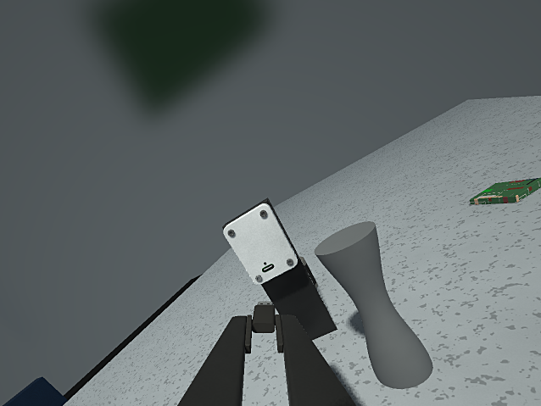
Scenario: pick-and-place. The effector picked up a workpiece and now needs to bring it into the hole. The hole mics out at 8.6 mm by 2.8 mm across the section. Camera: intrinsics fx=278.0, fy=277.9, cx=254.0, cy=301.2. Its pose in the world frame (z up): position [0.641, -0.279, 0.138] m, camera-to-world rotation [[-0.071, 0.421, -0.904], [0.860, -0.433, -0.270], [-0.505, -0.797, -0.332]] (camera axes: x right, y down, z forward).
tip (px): [265, 303]
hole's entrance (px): [267, 268]
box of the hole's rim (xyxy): [262, 264, 273, 271]
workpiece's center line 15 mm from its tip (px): [264, 316]
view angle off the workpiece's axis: 25°
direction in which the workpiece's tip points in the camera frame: [0.07, -0.42, 0.91]
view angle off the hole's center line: 18°
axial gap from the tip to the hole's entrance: 59.2 mm
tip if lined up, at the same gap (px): [264, 302]
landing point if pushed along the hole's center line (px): [268, 269]
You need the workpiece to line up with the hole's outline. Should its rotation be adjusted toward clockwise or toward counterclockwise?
It should be adjusted toward counterclockwise.
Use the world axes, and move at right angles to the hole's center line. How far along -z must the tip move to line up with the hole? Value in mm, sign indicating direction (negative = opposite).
-0.6
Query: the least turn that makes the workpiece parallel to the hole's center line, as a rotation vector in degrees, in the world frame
[0, 0, 0]
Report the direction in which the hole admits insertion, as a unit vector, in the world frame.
[-1.00, 0.00, 0.00]
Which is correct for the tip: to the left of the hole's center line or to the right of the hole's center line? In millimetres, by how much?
right, 0.2 mm
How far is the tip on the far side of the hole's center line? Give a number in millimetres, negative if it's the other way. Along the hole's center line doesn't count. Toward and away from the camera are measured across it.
0.6
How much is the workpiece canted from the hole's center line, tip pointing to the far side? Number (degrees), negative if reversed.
0
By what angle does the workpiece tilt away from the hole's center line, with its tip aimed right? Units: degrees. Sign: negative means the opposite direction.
0
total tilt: 0°
